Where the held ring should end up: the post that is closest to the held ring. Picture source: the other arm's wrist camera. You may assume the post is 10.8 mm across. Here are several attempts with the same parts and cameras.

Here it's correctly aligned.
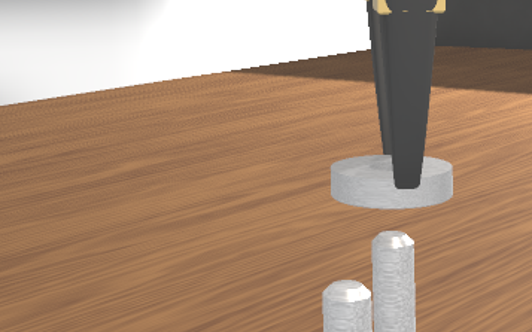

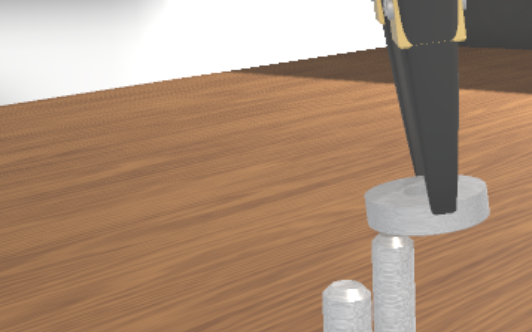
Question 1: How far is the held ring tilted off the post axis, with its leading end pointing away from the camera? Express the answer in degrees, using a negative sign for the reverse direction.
2
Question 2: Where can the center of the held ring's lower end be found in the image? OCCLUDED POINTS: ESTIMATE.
(428, 218)
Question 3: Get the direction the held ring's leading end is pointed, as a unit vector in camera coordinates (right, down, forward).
[0.14, 0.99, 0.10]

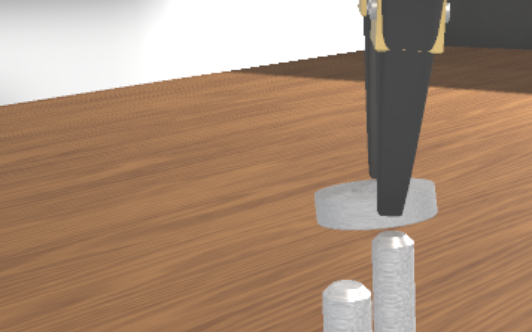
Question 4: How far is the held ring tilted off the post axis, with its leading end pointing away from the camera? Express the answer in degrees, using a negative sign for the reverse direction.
-3
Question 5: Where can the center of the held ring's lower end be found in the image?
(377, 217)
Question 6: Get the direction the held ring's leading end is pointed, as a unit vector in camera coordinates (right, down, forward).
[0.11, 0.99, 0.02]

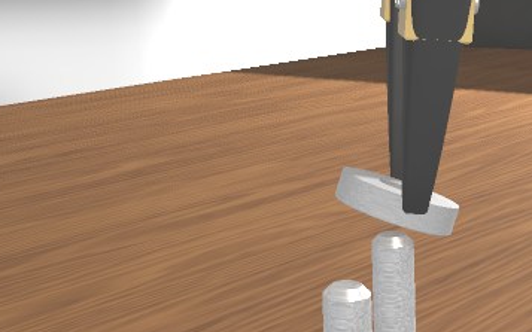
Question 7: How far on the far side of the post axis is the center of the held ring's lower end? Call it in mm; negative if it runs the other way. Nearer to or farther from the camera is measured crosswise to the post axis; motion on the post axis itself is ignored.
-0.1
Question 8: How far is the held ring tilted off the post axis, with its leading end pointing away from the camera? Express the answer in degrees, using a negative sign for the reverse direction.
-6
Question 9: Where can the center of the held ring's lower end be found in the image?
(391, 214)
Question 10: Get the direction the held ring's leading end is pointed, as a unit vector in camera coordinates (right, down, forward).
[-0.30, 0.95, 0.04]
